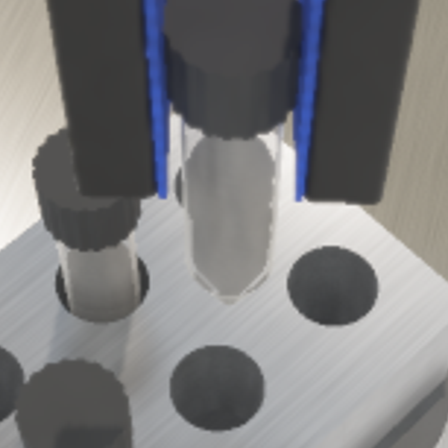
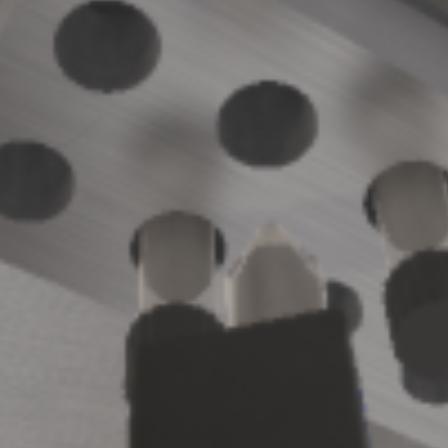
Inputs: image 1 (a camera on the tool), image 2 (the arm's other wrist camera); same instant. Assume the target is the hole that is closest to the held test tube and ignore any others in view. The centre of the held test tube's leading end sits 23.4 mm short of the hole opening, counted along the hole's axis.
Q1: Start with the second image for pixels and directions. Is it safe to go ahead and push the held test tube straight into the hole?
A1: Not yet. Move the held test tube 1.3 mm away from the camera. Then guide it straight in.
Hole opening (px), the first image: (217, 387)
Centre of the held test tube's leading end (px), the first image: (229, 296)
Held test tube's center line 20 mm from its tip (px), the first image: (230, 201)
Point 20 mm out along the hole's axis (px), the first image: (217, 314)
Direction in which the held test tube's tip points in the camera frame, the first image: [-0.08, 0.40, 0.91]
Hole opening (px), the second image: (267, 125)
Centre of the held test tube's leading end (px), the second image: (270, 231)
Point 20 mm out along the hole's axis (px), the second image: (277, 221)
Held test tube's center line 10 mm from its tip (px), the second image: (276, 290)
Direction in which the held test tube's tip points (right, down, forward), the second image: [0.00, -0.69, 0.72]
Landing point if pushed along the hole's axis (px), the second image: (259, 117)
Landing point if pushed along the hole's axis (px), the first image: (228, 383)
